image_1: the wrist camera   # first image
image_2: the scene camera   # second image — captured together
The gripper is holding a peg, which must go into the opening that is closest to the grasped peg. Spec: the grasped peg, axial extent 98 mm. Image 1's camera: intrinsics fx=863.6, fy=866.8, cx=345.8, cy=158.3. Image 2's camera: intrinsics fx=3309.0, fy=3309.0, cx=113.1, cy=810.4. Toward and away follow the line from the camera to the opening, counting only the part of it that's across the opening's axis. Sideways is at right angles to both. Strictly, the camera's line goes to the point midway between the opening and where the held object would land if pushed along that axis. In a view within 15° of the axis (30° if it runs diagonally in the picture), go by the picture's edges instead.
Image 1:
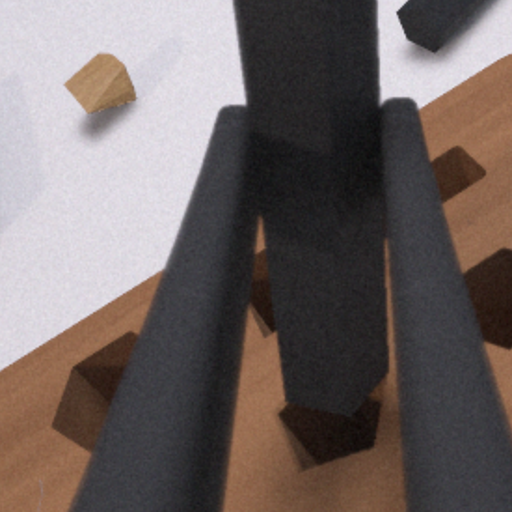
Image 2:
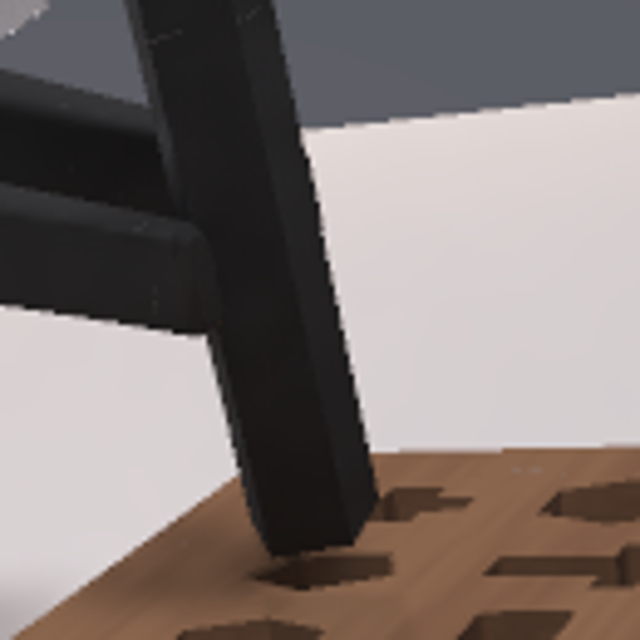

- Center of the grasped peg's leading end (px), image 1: (332, 374)
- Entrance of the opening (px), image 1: (331, 410)
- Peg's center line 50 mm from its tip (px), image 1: (311, 122)
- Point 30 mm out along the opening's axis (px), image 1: (258, 310)
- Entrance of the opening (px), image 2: (326, 568)
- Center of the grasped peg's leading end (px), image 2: (314, 520)
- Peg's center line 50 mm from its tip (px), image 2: (240, 201)
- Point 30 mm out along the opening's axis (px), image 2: (307, 357)
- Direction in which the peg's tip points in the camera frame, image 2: [0.23, 0.78, 0.59]
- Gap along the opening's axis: 7.8 mm
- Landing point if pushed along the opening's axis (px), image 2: (318, 575)
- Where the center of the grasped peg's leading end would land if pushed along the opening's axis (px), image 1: (349, 398)
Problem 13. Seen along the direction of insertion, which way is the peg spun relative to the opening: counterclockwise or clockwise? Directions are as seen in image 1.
It's spun clockwise.
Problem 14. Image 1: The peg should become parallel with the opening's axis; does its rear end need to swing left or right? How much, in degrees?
Left, 20°
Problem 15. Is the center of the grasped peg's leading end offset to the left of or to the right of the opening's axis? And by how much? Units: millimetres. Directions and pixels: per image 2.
Left, 1.1 mm
